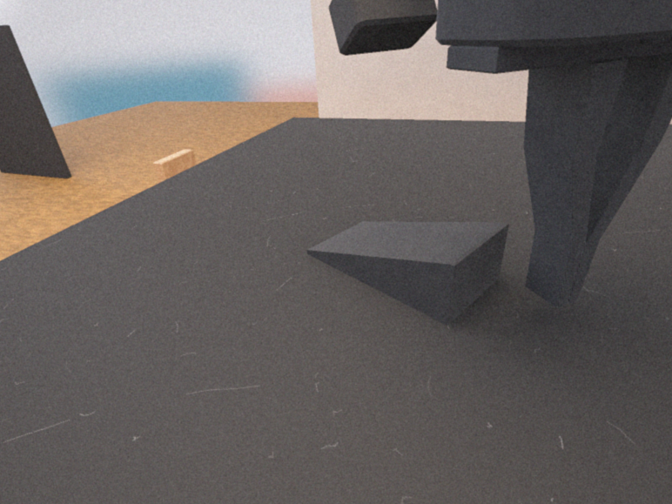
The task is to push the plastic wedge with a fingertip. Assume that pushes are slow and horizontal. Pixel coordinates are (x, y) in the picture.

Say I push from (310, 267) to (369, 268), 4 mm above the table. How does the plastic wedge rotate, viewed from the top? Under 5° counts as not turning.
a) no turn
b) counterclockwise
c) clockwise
c
